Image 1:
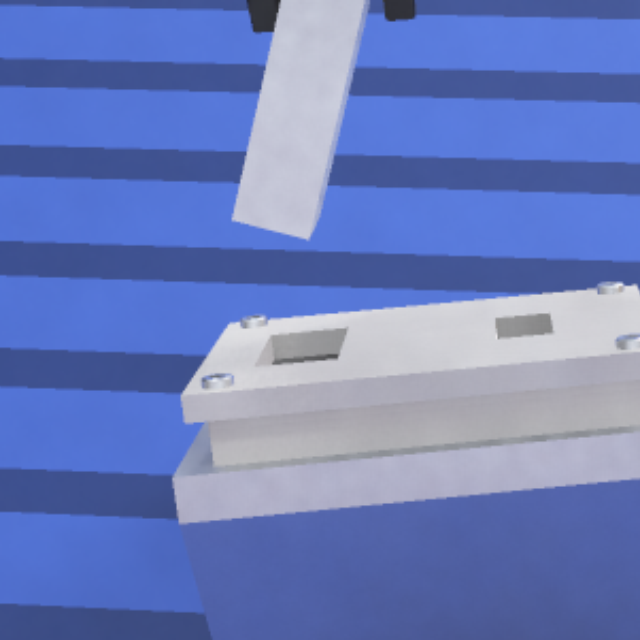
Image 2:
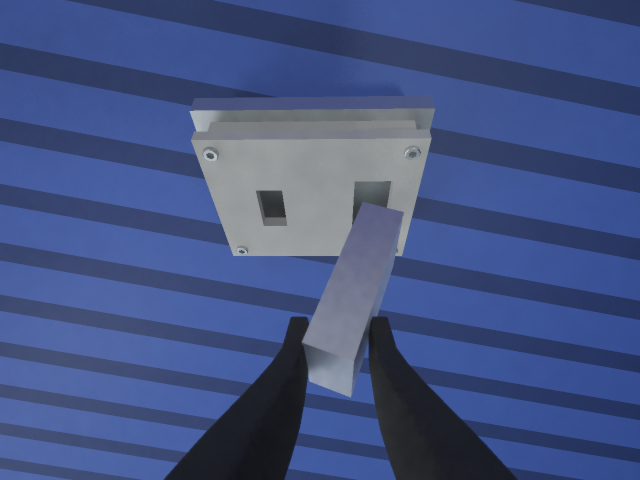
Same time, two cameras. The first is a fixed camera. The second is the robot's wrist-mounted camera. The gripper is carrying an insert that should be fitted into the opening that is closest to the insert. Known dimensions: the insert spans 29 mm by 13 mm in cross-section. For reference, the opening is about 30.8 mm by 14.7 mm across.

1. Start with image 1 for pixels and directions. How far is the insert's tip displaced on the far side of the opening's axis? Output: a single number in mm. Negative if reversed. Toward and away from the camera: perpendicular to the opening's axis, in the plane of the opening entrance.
-14

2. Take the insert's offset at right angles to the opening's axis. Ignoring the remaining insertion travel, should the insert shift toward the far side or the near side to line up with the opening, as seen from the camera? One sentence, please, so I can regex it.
It should shift toward the far side.

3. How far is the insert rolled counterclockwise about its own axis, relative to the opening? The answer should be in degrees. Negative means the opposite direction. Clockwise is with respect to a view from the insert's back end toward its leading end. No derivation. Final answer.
1

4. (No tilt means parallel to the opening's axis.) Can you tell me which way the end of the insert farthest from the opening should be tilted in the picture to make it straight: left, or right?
Left

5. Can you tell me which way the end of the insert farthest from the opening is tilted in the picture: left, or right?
Right

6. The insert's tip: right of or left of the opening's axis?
Left

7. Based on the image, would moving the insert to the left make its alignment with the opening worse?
Yes
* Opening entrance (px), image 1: (303, 346)
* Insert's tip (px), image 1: (277, 218)
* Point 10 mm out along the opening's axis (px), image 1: (296, 292)
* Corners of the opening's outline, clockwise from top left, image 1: (270, 335), (348, 327), (337, 358), (253, 366)
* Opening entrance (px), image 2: (371, 208)
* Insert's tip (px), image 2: (379, 236)
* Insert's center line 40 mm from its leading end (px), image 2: (339, 343)
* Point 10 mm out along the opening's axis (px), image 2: (372, 227)
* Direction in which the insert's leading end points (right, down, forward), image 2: [0.36, -0.74, 0.57]
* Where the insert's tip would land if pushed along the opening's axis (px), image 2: (374, 184)
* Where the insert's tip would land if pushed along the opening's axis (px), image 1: (295, 361)
